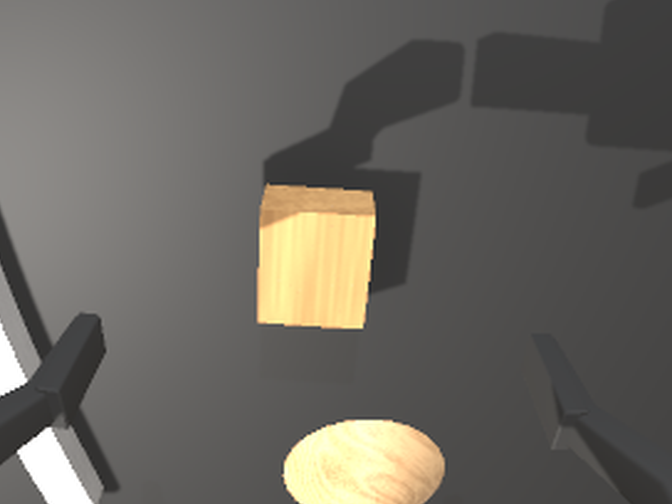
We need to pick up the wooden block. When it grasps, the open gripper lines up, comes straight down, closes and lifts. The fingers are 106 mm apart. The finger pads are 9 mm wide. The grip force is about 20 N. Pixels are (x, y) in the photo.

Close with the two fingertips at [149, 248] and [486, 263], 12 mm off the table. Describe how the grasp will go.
It's held firmly, and lifts cleanly.
